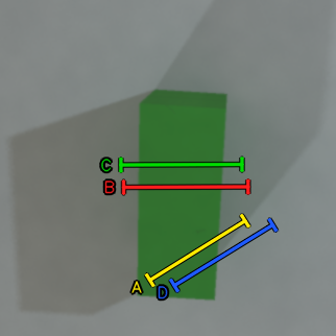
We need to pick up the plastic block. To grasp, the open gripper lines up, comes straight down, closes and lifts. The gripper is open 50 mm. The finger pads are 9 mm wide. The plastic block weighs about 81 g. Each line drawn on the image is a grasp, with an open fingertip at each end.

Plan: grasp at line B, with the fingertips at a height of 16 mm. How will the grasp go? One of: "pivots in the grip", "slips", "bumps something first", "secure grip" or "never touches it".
secure grip
